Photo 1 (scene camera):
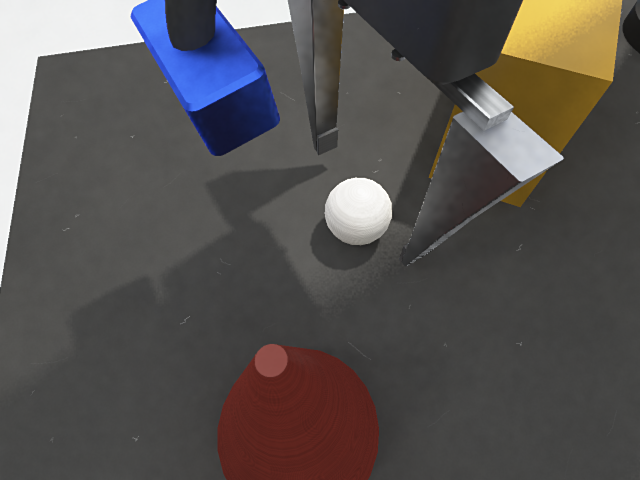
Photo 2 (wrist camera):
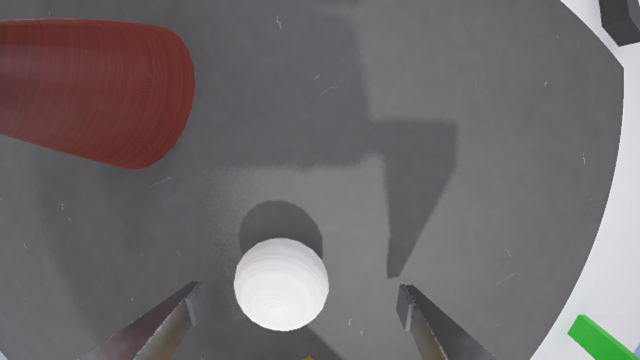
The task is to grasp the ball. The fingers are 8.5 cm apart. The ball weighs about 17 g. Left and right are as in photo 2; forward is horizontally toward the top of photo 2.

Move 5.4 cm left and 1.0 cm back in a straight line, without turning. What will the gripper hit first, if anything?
The ball
